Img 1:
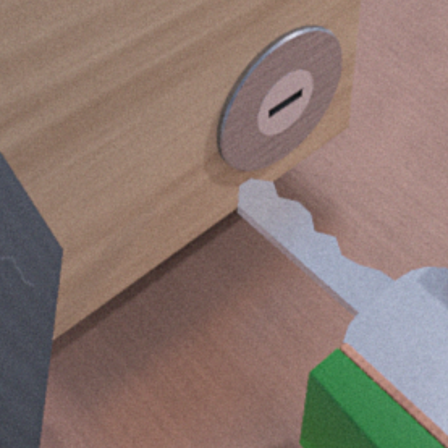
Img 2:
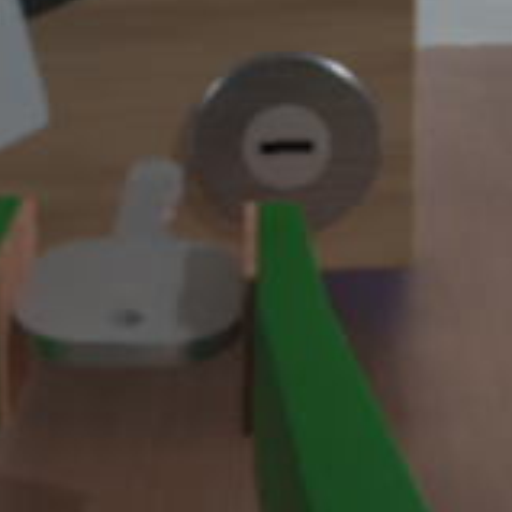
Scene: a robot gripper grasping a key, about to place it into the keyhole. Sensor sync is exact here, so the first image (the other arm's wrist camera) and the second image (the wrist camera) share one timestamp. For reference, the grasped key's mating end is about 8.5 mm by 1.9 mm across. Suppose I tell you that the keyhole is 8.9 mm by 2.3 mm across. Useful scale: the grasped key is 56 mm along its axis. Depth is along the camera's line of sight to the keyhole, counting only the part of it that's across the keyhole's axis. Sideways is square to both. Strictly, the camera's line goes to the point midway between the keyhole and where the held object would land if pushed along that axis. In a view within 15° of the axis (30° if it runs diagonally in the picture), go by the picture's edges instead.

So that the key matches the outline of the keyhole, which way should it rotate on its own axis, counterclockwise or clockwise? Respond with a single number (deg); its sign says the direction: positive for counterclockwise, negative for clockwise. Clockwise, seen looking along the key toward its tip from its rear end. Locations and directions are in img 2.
4

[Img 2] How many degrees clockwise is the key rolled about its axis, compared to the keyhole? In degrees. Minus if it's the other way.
4

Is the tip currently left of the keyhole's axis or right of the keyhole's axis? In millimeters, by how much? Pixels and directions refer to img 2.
left, 20.0 mm

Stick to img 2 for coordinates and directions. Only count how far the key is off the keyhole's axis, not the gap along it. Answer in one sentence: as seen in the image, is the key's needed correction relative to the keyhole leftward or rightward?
Its needed correction is rightward.
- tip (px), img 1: (245, 185)
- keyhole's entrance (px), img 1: (285, 102)
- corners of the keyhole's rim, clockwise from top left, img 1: (268, 110), (302, 87), (302, 96), (268, 118)
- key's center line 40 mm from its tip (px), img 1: (429, 344)
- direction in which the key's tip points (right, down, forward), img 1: [-0.70, -0.53, 0.49]
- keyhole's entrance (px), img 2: (286, 146)
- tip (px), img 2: (160, 165)
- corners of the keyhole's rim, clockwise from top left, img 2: (259, 141), (313, 139), (313, 152), (260, 154)
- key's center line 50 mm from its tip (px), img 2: (127, 324)
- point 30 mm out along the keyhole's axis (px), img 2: (292, 219)
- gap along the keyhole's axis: 11.0 mm
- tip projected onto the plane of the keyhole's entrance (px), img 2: (165, 141)
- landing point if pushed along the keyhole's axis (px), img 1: (203, 150)
